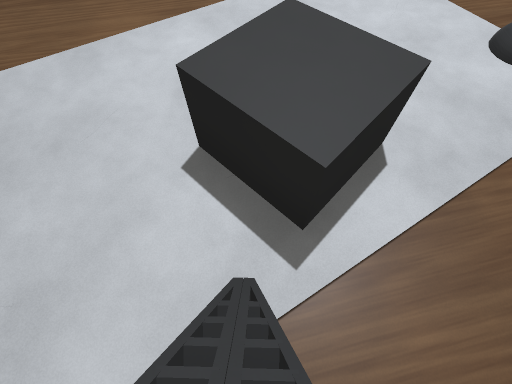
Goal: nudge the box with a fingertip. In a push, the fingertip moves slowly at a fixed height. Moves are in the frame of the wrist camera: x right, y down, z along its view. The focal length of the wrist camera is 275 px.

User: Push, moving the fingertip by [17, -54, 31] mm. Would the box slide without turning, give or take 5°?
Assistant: Yes

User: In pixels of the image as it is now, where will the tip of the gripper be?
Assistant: [275, 171]

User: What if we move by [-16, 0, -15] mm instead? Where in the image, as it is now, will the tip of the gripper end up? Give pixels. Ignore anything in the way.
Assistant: [202, 294]

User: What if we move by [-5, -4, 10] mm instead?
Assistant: [235, 266]

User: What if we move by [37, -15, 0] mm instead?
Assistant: [323, 250]
